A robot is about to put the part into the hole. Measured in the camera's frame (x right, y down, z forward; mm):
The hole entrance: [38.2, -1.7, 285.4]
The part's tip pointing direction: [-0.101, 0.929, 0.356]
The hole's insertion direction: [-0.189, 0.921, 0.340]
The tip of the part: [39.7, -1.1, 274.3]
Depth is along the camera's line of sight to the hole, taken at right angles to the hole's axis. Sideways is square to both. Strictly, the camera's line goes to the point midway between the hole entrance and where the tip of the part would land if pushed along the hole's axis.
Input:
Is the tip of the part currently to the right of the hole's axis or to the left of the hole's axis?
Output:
Right
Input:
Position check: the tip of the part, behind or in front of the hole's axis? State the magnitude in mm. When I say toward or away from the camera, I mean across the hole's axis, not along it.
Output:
In front, 10.3 mm
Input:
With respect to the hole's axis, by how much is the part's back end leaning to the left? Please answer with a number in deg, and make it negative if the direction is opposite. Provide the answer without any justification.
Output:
4.8
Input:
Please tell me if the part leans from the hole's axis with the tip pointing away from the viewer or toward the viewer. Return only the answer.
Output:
Away
